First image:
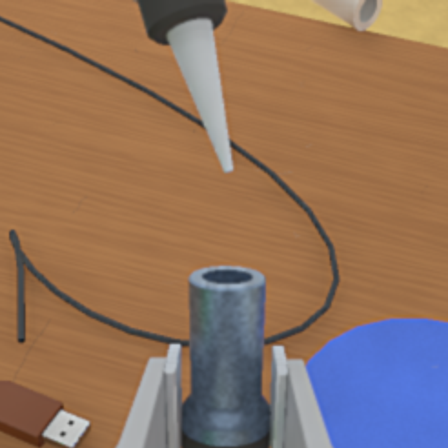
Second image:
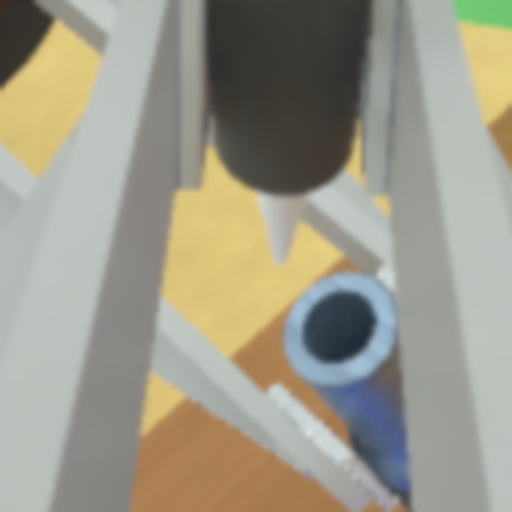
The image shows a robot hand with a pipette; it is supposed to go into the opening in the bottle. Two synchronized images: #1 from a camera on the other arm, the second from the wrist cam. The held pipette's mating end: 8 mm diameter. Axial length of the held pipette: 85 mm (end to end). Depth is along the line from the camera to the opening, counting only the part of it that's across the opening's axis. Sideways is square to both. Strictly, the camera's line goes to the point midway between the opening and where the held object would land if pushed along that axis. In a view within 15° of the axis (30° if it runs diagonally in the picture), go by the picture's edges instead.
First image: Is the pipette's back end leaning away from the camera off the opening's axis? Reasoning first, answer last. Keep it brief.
If it were straight, the pipette would be seen about 81° from end-on
It's seen about 96° from end-on
Its back end leans 96 - 81 = 15° away from the camera, so its tip points toward the camera
Answer: Yes

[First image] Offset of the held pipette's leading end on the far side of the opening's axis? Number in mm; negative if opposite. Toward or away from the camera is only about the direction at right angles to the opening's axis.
0.1

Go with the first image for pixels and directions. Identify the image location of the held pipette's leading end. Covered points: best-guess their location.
(228, 171)

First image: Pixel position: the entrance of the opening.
(227, 276)

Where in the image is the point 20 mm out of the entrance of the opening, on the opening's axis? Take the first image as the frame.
(228, 167)

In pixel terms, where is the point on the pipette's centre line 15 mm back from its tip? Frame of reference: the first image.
(204, 83)

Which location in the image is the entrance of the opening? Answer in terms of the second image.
(338, 326)

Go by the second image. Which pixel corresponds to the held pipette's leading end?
(280, 257)

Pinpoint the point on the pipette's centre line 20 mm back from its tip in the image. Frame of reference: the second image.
(283, 161)

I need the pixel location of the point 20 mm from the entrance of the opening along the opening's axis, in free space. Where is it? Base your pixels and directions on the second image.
(277, 253)

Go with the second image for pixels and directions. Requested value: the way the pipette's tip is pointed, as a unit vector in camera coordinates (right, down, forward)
[-0.04, 0.56, 0.82]

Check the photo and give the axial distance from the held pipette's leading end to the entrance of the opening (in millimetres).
19.2

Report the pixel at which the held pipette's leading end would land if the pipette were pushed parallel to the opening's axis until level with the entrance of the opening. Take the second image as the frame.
(339, 327)

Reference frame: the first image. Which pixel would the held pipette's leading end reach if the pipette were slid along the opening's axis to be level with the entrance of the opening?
(227, 276)
